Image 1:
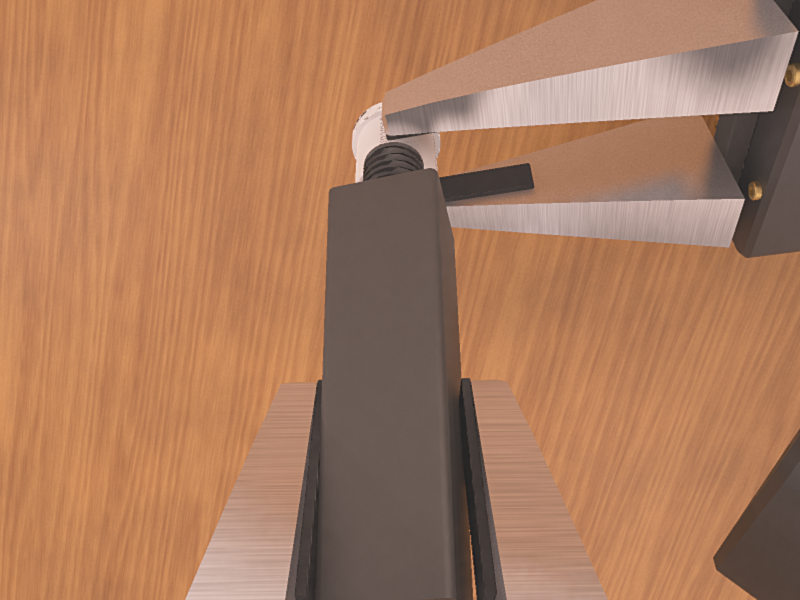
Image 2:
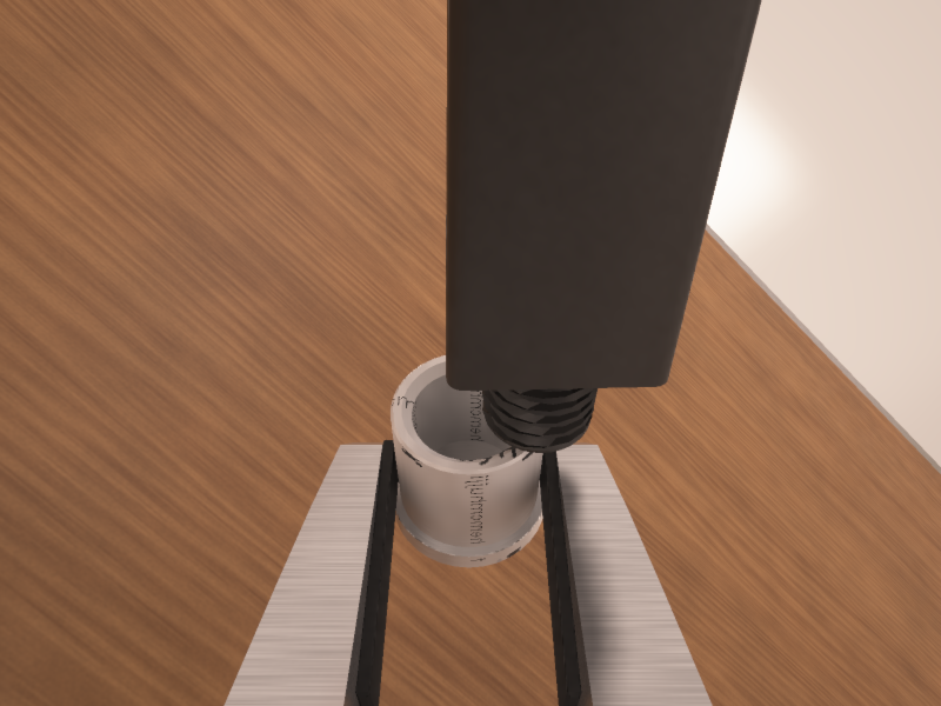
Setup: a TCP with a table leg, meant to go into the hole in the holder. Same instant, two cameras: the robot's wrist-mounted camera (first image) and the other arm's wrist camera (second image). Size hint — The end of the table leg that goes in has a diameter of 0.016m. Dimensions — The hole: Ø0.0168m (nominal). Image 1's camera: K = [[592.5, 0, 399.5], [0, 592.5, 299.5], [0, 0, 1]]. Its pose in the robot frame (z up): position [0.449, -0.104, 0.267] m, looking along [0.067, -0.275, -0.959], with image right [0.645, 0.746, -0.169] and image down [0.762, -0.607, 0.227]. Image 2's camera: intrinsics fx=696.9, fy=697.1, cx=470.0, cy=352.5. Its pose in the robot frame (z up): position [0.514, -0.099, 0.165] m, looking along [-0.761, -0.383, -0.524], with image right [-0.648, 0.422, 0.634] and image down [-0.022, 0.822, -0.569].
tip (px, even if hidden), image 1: [393, 165]
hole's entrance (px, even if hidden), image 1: [397, 193]
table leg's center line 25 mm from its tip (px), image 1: [394, 235]
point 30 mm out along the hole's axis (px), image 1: [398, 277]
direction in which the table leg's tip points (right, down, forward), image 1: [-0.01, -0.78, 0.62]
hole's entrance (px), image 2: [468, 406]
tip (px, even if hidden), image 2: [537, 410]
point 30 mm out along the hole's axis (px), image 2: [468, 239]
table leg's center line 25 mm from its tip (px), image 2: [551, 275]
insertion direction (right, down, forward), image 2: [0.00, 0.69, 0.72]
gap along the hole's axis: 1 mm
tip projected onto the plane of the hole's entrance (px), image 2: [536, 413]
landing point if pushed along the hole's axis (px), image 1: [393, 164]
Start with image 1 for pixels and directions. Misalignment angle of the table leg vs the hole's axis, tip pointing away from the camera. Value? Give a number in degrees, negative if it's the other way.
0
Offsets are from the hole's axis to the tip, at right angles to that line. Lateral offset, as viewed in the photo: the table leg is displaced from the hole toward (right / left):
Left
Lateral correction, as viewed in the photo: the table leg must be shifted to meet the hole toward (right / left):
Right
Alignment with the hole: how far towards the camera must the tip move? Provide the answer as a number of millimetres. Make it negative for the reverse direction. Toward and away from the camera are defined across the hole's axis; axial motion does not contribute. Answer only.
-10
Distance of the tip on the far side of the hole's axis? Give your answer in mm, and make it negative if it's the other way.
-10
